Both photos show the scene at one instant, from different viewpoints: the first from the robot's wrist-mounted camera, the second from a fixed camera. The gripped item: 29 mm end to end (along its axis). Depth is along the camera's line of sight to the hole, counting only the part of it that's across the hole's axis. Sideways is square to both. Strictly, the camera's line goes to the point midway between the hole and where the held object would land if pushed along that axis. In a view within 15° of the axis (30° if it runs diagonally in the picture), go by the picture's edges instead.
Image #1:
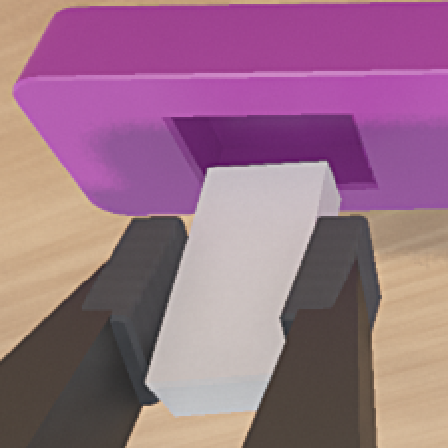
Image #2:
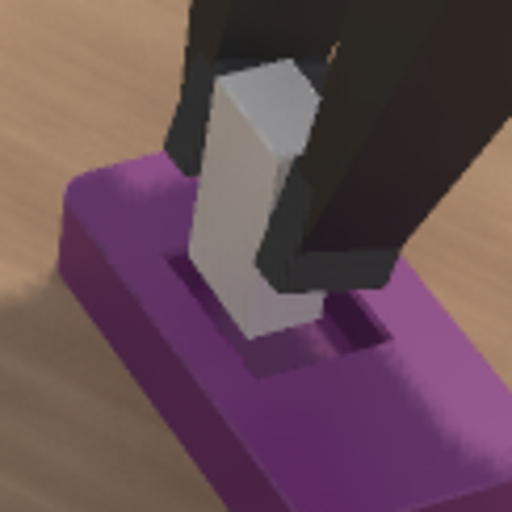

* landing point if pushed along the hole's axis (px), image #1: [281, 168]
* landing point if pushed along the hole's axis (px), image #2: [251, 302]
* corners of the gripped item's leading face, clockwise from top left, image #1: [214, 166], [324, 160], [337, 194], [232, 200]
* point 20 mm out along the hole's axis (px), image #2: [295, 165]
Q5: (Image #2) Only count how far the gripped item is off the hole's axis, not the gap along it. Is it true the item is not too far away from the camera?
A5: Yes
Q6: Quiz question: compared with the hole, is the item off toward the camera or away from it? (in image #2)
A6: Toward it
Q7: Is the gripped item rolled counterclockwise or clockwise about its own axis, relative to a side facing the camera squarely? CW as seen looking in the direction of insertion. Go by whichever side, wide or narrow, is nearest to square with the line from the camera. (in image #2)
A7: counterclockwise
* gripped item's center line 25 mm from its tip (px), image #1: [234, 366]
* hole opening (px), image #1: [276, 155]
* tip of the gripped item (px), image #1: [277, 180]
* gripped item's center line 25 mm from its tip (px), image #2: [280, 130]
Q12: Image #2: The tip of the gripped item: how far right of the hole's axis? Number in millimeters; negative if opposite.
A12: -2.9
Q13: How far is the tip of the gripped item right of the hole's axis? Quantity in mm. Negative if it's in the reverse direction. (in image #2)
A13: -2.9
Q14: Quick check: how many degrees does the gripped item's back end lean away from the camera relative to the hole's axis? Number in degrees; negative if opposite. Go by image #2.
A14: -2
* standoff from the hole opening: 1.9 mm
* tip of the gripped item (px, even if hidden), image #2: [253, 289]
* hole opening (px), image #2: [276, 295]
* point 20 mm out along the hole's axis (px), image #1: [234, 297]
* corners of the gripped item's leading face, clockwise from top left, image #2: [193, 259], [257, 241], [313, 320], [248, 338]
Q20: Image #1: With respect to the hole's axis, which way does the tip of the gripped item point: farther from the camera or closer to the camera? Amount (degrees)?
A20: farther, 1°
